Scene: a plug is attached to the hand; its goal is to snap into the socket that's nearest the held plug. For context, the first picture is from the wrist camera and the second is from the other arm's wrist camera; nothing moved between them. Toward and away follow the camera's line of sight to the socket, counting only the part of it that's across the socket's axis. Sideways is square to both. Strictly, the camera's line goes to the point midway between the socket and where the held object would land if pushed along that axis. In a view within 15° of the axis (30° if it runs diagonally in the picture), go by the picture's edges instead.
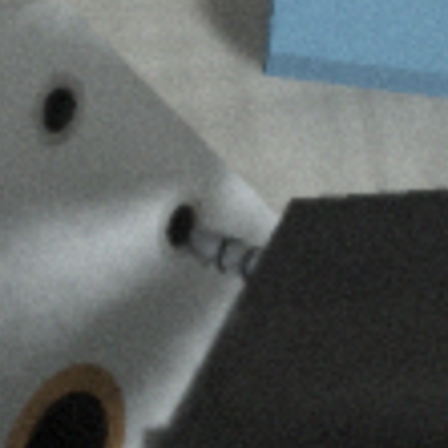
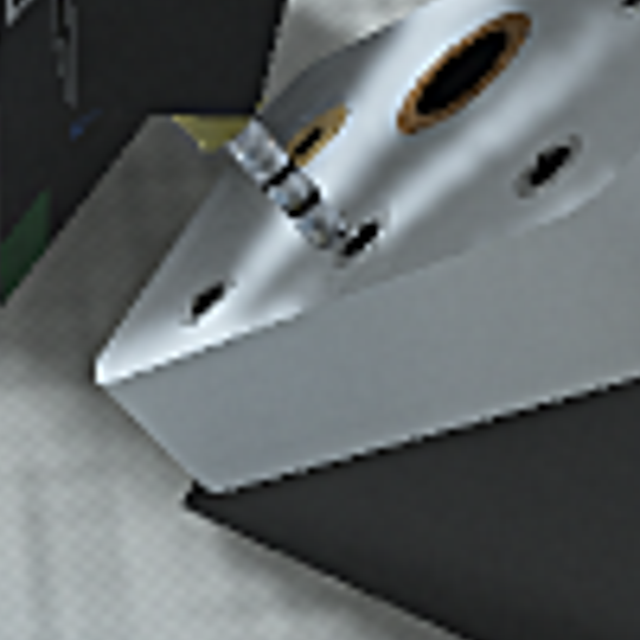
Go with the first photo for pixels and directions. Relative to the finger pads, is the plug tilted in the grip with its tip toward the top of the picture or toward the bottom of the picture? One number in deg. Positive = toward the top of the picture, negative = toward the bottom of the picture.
0
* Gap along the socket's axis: 0.9 mm
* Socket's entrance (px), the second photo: [361, 239]
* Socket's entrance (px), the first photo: [180, 225]
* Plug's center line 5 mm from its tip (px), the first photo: [233, 257]
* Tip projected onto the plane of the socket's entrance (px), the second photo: [341, 246]

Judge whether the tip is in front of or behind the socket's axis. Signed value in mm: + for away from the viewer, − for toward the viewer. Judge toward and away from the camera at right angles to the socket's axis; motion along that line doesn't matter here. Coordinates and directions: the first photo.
2.7
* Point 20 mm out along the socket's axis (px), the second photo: [206, 77]
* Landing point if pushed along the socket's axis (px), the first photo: [193, 241]
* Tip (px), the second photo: [335, 239]
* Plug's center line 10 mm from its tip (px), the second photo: [263, 157]
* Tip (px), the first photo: [200, 243]
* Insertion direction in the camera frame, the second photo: [0.68, 0.69, 0.25]
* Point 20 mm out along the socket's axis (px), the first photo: [330, 282]

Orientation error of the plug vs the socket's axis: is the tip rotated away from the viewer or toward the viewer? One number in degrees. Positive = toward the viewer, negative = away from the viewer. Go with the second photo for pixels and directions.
0
